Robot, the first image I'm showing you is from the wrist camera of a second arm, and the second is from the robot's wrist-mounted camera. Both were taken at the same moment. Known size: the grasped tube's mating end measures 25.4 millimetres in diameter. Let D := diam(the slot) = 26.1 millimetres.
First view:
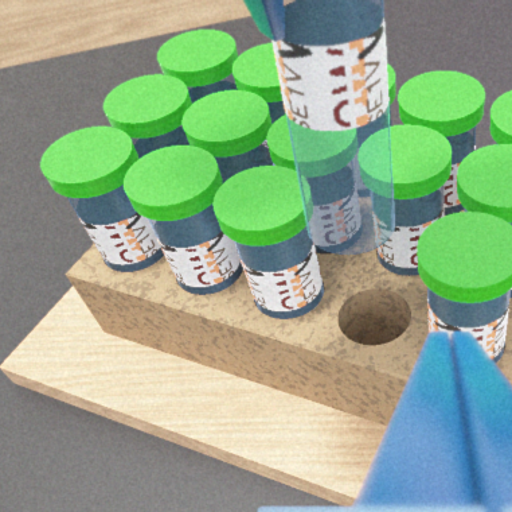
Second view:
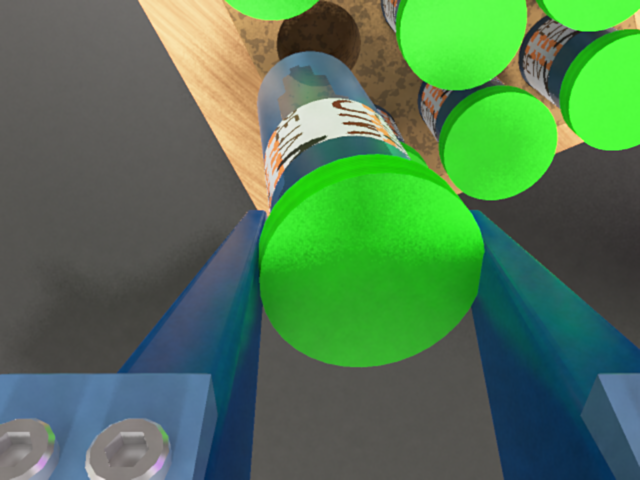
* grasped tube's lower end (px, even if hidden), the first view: (351, 227)
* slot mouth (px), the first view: (374, 316)
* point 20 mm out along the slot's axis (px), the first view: (369, 276)
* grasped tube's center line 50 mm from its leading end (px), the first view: (331, 57)
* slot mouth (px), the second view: (318, 45)
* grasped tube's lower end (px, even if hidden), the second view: (309, 103)
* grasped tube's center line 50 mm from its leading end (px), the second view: (340, 188)
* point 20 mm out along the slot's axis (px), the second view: (324, 62)
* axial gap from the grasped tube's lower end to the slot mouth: 47.2 mm
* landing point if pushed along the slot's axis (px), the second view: (300, 54)
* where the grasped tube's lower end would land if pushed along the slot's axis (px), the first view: (367, 329)

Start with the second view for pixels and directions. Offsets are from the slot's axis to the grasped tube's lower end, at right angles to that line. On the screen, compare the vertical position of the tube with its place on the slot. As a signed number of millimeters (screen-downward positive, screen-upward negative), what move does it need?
-2.9 mm

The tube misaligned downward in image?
Yes

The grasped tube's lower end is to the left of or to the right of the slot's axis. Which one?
left

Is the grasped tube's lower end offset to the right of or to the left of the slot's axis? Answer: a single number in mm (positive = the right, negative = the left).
-5.9

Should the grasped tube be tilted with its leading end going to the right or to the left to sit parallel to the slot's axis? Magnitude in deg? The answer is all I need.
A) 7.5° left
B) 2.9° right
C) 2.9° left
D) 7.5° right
B

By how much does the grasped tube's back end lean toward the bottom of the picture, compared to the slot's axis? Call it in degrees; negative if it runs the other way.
-1.3

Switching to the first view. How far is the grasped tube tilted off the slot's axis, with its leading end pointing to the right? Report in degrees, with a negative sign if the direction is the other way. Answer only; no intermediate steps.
-1.6

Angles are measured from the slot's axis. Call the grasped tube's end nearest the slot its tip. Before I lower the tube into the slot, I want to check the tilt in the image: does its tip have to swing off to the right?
Yes
